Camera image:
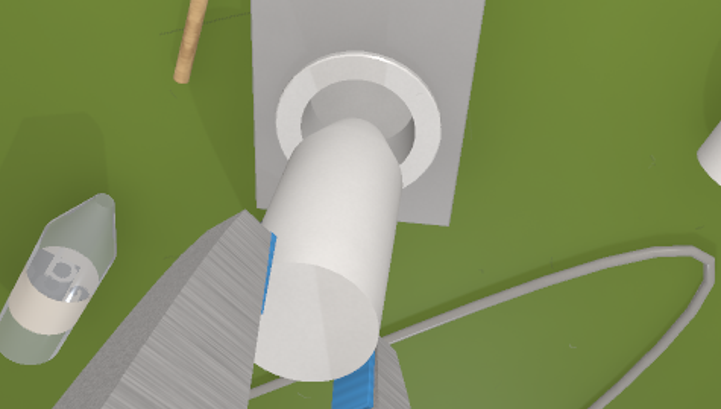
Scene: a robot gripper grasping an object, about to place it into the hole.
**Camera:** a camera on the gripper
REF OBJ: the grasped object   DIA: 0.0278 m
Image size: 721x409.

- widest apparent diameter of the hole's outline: 115 px
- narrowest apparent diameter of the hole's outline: 98 px
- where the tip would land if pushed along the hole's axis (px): (356, 132)
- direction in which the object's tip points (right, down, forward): [0.08, -0.53, 0.85]

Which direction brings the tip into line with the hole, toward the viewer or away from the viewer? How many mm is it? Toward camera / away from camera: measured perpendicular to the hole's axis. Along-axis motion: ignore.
0.3 mm toward

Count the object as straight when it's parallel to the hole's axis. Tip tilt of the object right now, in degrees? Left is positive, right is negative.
-3°

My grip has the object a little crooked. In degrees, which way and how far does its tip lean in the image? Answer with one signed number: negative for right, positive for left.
-3°
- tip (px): (353, 148)
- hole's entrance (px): (357, 131)
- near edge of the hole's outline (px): (366, 80)
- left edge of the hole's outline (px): (300, 121)

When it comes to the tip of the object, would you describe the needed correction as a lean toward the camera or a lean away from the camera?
Toward
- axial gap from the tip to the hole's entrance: 7.8 mm
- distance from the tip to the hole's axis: 0.5 mm
